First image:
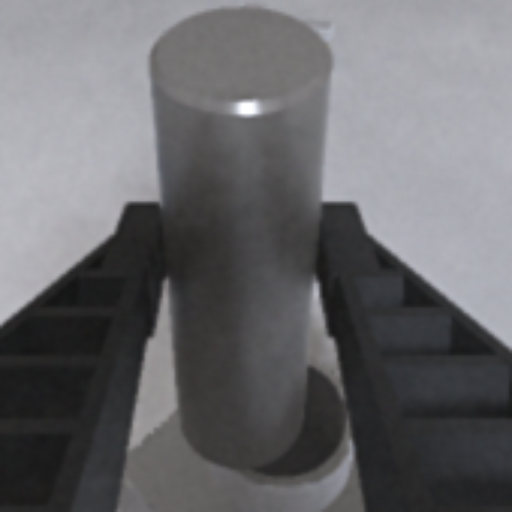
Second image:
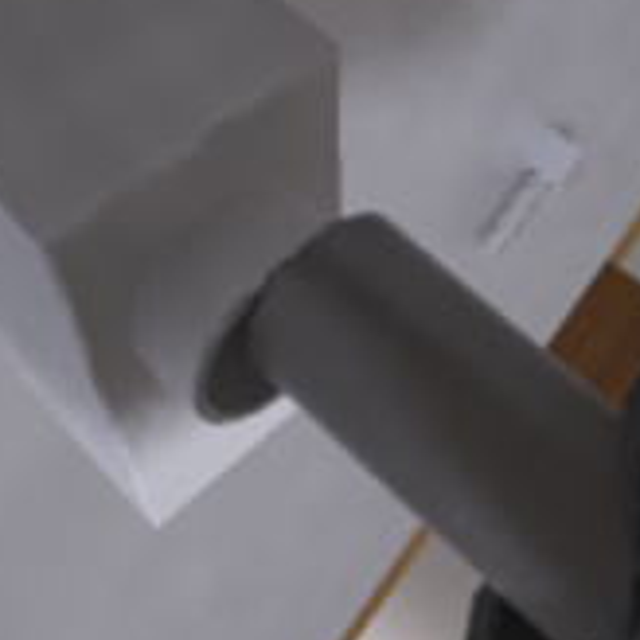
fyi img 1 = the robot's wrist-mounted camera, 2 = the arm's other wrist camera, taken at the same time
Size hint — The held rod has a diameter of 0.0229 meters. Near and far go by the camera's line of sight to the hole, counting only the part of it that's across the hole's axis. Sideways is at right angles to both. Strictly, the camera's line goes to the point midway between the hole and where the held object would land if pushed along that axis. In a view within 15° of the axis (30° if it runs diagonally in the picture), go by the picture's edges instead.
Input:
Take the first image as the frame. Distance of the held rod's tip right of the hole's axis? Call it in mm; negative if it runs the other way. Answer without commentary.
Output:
-7

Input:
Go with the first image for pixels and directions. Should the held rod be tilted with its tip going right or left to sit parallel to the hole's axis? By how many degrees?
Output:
0°
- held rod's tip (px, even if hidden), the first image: (240, 411)
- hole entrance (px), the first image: (280, 413)
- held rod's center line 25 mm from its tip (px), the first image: (240, 325)
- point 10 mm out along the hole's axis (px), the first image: (282, 381)
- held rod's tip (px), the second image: (317, 287)
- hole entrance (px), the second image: (282, 336)
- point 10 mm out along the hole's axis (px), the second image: (341, 391)
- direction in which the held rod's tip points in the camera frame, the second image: [-0.75, -0.61, 0.25]
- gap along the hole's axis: 0 mm
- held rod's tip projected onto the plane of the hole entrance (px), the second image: (316, 286)
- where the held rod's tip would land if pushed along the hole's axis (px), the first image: (240, 411)

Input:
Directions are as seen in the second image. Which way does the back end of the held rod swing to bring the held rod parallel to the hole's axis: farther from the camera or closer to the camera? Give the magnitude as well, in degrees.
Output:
0°

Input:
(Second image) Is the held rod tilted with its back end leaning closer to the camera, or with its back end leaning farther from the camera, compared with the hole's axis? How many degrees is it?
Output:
0°

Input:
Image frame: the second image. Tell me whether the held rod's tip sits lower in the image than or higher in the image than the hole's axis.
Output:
higher

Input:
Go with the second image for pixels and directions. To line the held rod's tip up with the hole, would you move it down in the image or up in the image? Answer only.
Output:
down
